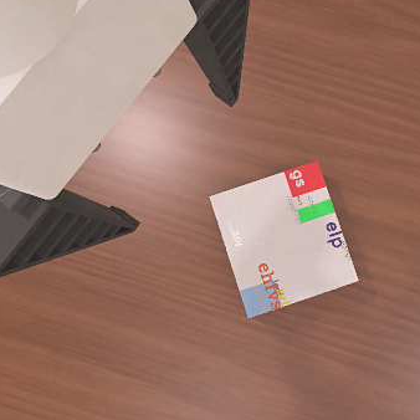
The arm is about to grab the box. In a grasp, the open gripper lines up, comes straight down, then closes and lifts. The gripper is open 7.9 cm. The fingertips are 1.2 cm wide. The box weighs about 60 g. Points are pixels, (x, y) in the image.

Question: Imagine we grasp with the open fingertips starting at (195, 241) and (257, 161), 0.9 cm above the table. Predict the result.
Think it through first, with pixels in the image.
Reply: Way in: clear.
The fingers overlap it by 2.1 cm from their tips.
They meet a corner or a slope.
That's too steep for friction to hold.
Answer: It slips out as the fingers close.
